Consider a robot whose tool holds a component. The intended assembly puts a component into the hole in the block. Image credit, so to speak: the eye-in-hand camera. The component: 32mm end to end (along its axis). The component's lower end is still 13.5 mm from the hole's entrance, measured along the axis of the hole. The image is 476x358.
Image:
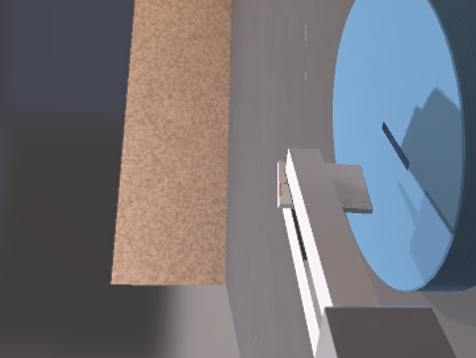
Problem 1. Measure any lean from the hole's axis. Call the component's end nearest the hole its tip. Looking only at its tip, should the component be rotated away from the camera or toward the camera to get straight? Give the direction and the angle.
Away from the camera, 9°
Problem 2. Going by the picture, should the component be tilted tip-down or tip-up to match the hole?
tip-up
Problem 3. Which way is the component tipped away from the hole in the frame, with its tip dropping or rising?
dropping
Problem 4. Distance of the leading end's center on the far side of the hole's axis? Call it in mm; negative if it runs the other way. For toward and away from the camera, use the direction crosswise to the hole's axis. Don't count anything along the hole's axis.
-3.5
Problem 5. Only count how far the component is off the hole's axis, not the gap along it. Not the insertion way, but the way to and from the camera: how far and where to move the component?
3.5 mm farther from the camera
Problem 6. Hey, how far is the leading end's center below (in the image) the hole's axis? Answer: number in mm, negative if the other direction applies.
15.9
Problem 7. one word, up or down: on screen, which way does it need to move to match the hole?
up
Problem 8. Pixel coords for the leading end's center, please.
(366, 187)
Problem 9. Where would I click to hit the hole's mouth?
(394, 144)
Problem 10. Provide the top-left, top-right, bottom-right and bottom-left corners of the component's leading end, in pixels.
(360, 164), (373, 209), (372, 214), (360, 169)
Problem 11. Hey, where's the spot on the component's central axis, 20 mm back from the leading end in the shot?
(311, 184)
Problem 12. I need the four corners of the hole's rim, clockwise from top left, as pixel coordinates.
(383, 120), (409, 162), (407, 171), (381, 128)
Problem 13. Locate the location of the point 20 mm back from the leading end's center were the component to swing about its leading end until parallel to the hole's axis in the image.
(312, 187)
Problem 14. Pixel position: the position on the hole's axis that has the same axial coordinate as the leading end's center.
(360, 143)
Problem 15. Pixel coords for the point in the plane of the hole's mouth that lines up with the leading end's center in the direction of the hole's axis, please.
(402, 188)
